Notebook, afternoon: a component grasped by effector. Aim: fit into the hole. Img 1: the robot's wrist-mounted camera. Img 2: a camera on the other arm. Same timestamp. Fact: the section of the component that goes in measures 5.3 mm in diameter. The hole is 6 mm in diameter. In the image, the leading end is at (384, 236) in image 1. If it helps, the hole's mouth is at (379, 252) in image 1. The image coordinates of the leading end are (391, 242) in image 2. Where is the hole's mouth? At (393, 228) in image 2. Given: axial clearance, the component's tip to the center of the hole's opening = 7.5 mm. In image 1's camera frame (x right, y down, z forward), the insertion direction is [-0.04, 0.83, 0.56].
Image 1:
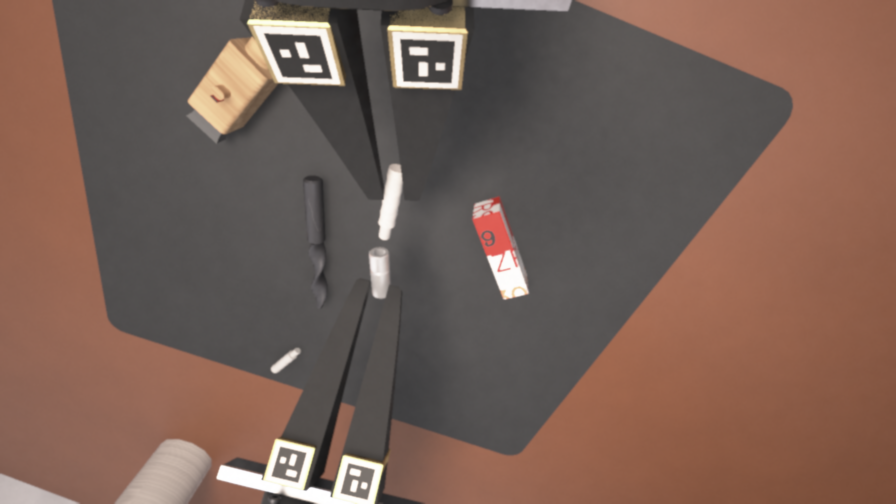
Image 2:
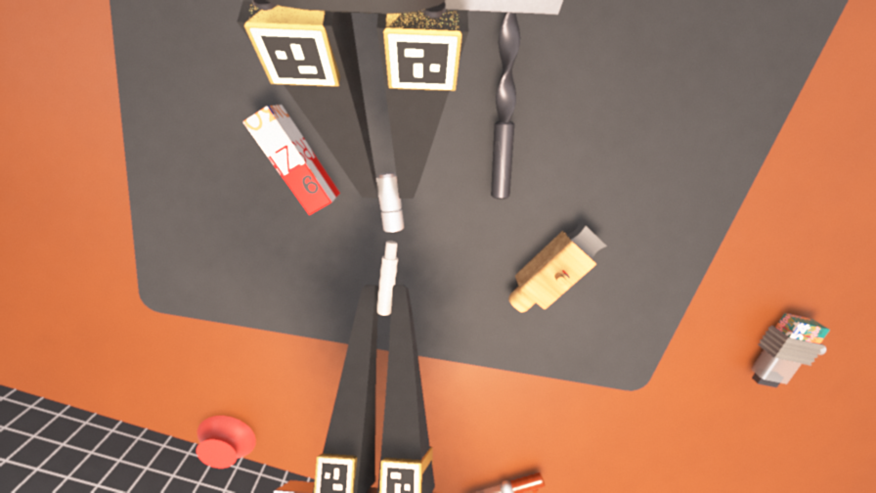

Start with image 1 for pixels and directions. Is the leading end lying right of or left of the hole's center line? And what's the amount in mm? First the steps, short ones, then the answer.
Leading end at (384, 236), hole at (379, 252)
Gap along the axis ≈ 7.5 mm
Pushed straight in, it lands at (385, 249)
Its miss has a component of 6.2 px right
Scale that way ≈ 2.1 px/mm
Offset = 6.2 / 2.1 = 3.0 mm
So: Right, 3.0 mm
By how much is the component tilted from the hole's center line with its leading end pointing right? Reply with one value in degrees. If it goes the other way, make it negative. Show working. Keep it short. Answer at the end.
Leading end at (384, 236)
30 mm back along its center line: (394, 182)
If it were straight, that would be at (380, 177)
The difference has a component of 13.6 px right
At about 2.35 px/mm, that's 13.6 / 2.35 = 5.8 mm
Its rear end leans asin(5.8 / 30) = 11° that way, so its leading end points left
So: -11
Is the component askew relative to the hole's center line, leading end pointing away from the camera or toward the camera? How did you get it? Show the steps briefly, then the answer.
If it were straight, the component would be seen about 59° from end-on
It's seen about 52° from end-on
Its rear end leans 59 - 52 = 7° toward the camera, so its leading end points away from the camera
So: Away
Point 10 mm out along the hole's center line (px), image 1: (377, 234)
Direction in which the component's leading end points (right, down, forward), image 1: [-0.25, 0.74, 0.62]
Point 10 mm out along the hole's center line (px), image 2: (396, 248)
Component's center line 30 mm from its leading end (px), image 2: (385, 299)
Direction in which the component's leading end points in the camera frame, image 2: [0.14, -0.95, -0.26]
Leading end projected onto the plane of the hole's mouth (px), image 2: (389, 227)
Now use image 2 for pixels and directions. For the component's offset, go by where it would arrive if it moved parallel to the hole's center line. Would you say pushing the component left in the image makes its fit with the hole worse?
Yes
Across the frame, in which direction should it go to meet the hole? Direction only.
right
